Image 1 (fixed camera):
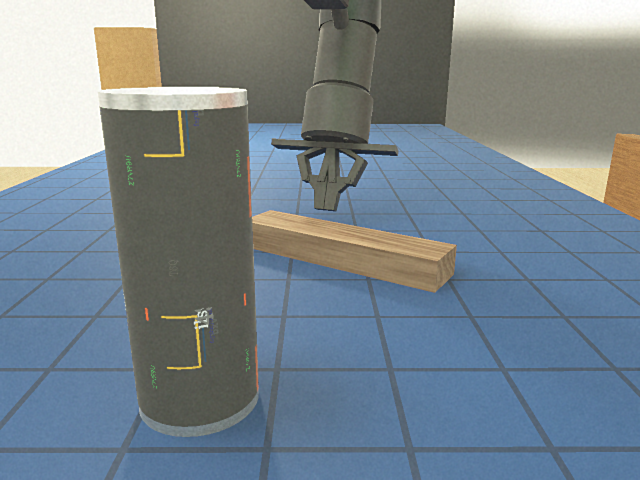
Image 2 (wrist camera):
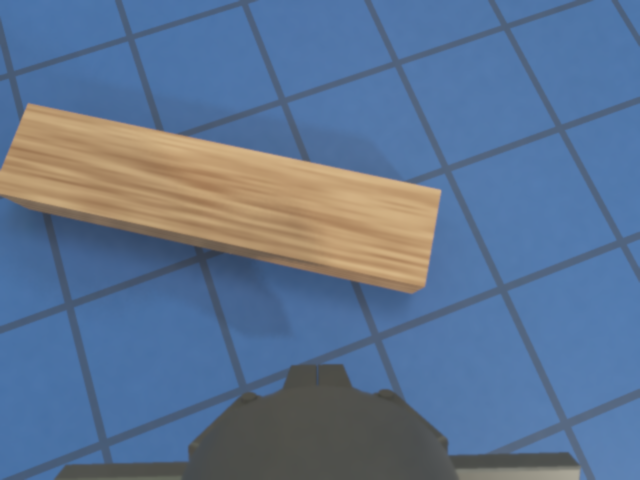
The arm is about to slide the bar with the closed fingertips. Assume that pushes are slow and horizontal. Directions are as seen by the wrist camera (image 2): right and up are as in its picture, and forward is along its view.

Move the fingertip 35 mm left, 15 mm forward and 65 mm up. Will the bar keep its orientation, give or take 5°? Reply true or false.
false
